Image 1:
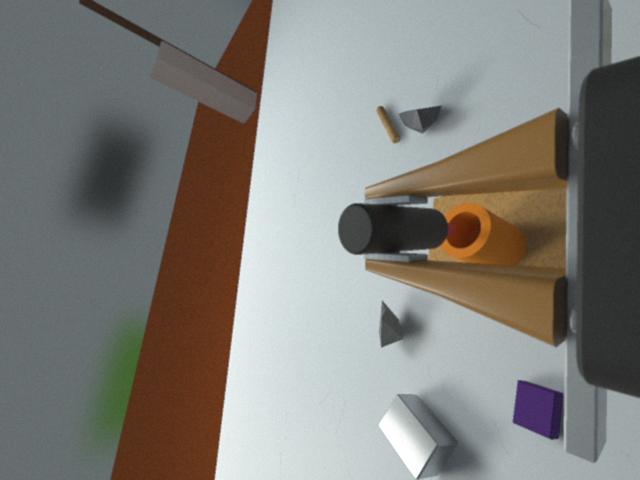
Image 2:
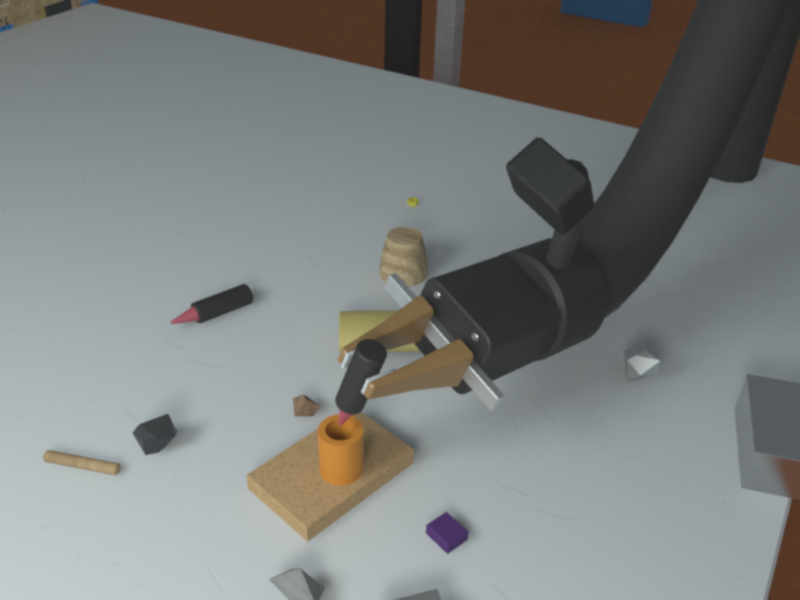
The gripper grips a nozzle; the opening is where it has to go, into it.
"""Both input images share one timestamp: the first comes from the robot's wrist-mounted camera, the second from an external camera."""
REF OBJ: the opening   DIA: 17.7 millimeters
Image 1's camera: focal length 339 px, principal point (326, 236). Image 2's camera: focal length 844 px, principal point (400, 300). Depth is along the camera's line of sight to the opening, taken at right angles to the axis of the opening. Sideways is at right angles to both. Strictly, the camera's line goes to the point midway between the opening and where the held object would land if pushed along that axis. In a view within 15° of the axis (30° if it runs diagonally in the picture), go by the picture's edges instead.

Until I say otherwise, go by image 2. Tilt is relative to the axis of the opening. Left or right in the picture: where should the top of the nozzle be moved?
Left

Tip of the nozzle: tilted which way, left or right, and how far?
15° to the left

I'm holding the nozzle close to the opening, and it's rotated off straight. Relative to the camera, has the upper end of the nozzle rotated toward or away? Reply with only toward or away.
toward

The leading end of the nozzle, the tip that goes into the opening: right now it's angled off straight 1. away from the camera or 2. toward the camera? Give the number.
1

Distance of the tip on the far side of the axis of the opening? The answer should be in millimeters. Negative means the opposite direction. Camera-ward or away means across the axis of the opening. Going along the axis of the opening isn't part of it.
-1.2
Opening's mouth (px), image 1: (462, 230)
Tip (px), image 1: (453, 228)
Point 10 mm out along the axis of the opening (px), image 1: (449, 223)
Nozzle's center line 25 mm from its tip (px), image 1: (422, 228)
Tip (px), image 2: (340, 423)
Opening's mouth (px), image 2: (340, 429)
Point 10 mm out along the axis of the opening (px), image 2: (340, 416)
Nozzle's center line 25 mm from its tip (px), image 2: (352, 396)
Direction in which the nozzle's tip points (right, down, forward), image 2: [-0.30, 0.69, 0.66]
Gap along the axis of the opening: 5.7 mm
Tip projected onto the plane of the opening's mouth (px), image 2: (340, 431)
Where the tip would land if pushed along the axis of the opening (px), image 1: (461, 232)
